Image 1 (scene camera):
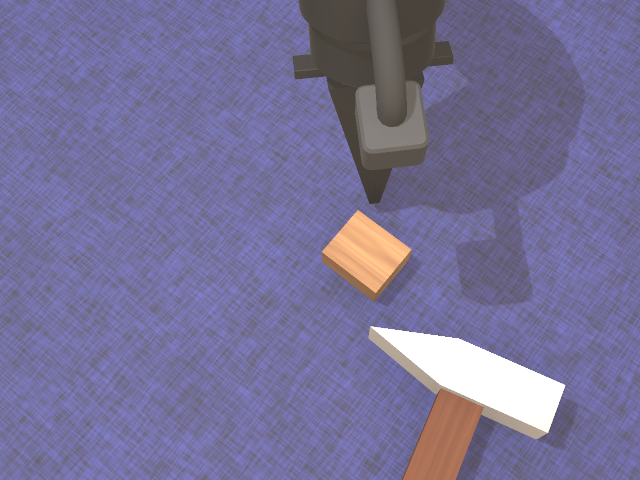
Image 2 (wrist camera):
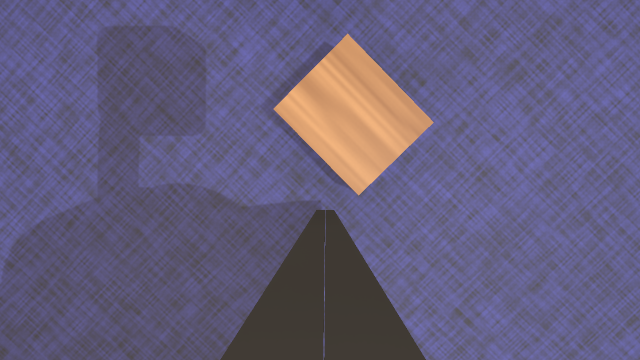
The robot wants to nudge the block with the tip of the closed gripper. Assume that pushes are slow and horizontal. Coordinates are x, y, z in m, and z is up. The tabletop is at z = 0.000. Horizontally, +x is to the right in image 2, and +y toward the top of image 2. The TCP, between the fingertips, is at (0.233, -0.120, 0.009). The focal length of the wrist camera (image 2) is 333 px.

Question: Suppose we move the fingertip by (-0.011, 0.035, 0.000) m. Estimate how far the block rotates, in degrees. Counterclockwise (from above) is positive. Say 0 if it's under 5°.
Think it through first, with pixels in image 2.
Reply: The push goes from (325, 220) to (297, 127).
In image 2, it goes mostly up.
The center of mass is at (351, 119).
The push's line passes left of the center of mass.
Pushing up, left of the center of mass, turns it clockwise.
Answer: -15

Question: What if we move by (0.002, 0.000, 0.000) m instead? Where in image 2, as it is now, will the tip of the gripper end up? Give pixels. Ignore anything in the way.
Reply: (330, 220)

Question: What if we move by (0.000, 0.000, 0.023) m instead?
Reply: (325, 233)

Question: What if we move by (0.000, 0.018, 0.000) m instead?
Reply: (325, 172)

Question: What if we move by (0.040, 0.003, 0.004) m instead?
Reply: (434, 213)

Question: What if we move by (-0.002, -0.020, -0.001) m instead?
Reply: (319, 271)
